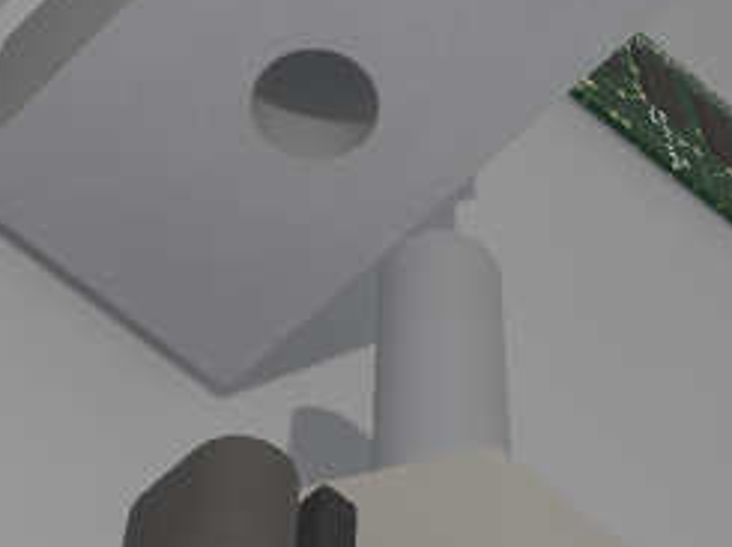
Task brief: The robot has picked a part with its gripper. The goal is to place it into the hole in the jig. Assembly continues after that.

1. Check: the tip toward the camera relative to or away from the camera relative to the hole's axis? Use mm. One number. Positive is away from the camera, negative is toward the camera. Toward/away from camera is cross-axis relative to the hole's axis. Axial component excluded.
6

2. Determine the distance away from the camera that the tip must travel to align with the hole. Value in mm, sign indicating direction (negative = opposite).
-6

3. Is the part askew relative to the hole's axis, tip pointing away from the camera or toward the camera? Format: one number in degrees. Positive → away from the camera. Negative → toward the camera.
0

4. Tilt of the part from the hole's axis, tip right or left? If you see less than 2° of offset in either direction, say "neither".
neither
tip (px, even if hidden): (439, 275)
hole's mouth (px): (314, 105)
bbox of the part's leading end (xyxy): [388, 233, 490, 317]
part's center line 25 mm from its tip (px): (442, 530)
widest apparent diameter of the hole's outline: 128 px
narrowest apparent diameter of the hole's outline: 110 px
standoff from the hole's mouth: 12 mm
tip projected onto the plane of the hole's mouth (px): (438, 183)
